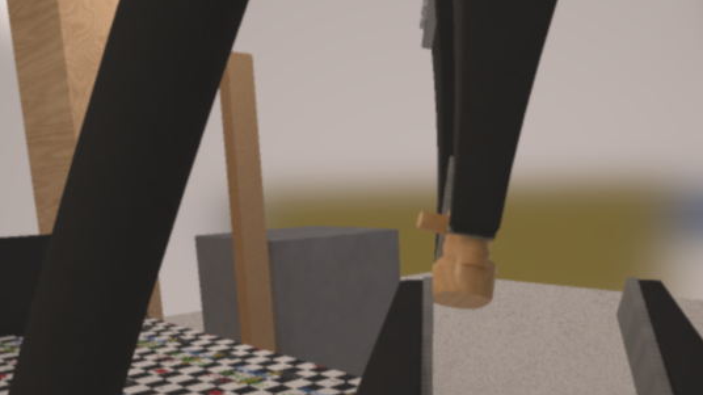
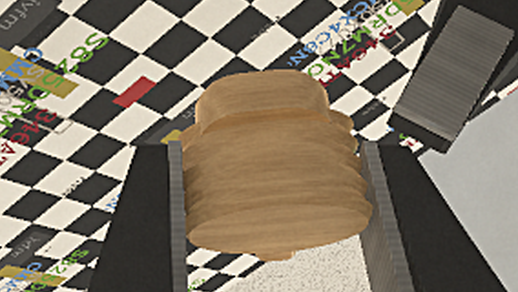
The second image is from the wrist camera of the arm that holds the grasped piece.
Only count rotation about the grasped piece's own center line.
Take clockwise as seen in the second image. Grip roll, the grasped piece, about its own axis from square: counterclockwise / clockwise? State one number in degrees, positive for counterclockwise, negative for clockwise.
8
